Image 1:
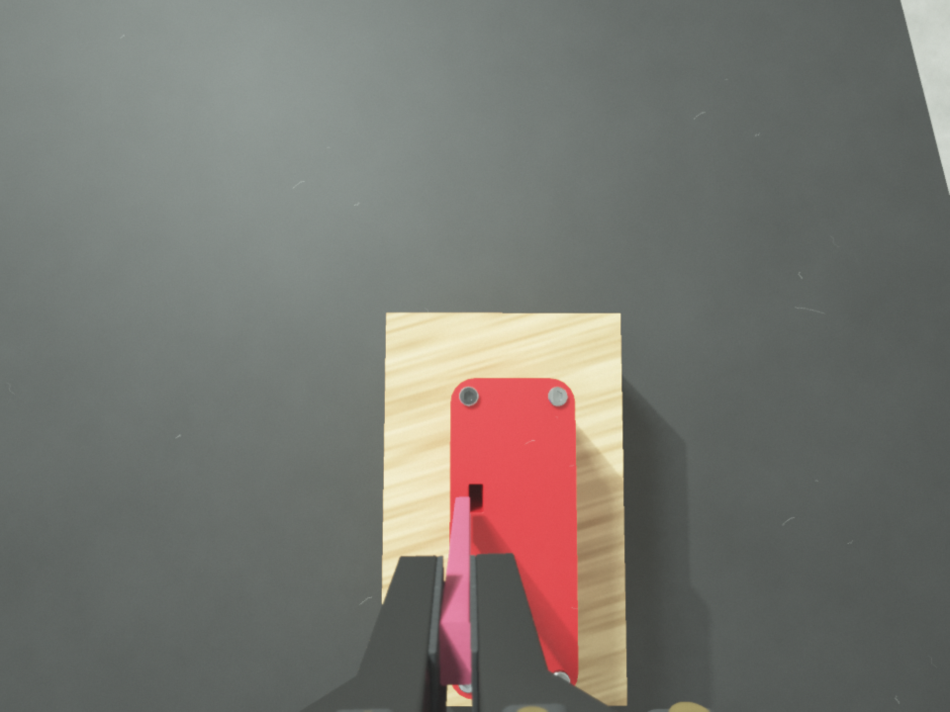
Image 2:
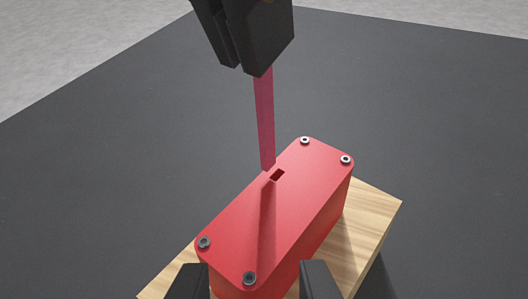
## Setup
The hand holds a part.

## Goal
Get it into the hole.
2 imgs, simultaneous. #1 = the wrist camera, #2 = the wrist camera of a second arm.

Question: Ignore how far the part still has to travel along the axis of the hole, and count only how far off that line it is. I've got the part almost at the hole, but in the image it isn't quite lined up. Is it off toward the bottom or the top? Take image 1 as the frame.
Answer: bottom
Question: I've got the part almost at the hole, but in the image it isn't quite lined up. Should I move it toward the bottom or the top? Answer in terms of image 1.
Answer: top
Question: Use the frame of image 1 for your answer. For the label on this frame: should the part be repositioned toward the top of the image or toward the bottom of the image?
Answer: Top
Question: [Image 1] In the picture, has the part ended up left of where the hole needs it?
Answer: Yes
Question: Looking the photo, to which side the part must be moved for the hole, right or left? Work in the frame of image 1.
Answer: Right
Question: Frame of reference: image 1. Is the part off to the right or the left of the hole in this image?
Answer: The left
